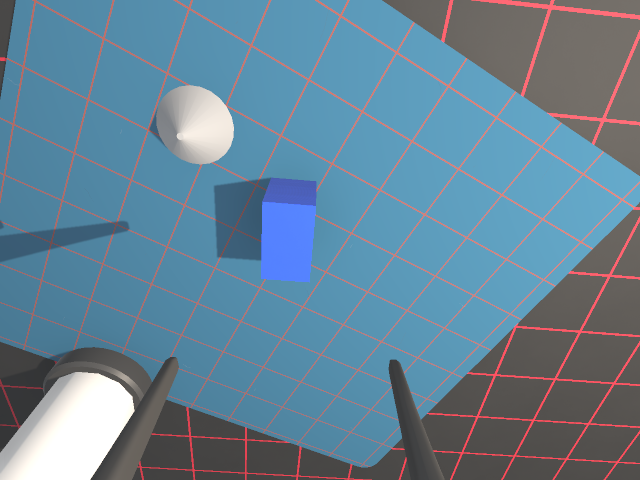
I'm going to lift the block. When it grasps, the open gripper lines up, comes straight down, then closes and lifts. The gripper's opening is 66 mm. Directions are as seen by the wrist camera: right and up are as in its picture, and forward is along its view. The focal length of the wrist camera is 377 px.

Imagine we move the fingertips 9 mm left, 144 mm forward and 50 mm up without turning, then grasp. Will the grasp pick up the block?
Yes

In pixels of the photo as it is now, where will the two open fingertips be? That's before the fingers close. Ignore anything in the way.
(242, 223) and (337, 224)
